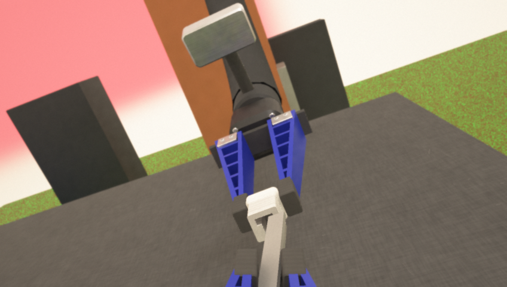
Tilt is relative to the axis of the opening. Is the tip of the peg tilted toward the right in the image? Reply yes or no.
yes

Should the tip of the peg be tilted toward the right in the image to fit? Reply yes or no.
no

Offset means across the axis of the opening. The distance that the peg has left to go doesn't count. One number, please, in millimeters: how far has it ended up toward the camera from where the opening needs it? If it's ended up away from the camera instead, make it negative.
+4 mm

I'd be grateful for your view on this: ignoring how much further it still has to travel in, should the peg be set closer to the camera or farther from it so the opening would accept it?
farther

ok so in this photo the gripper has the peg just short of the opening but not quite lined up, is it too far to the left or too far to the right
too far to the right

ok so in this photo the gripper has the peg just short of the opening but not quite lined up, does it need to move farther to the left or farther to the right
farther to the left

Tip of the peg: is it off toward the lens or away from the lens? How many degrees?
Toward the lens, 10°

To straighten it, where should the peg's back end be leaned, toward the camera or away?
It should be leaned toward the camera.
